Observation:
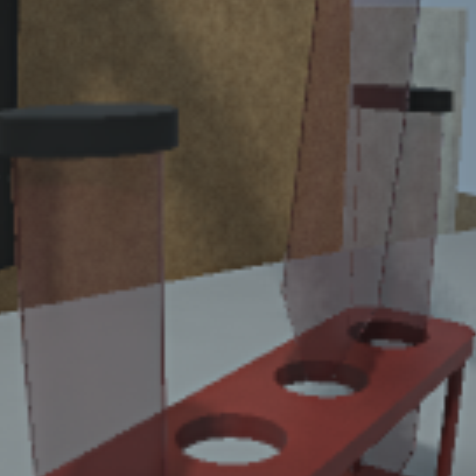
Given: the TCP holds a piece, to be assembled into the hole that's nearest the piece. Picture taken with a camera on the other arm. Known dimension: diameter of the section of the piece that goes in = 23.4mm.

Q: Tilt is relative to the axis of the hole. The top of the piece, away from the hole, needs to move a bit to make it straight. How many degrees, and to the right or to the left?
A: 5° to the left
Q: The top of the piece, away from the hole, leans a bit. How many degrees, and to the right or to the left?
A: 5° to the right
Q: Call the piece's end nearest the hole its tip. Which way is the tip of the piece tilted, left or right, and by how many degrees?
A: Left, 5 degrees
